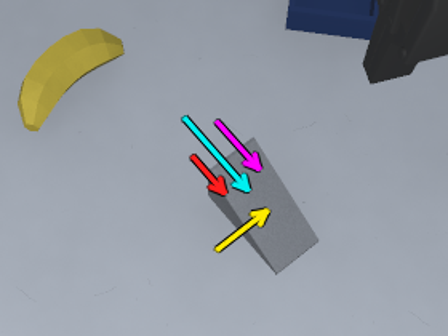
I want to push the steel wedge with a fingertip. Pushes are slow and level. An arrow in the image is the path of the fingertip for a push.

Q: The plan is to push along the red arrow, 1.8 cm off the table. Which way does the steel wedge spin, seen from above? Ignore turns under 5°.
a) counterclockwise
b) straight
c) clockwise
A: a
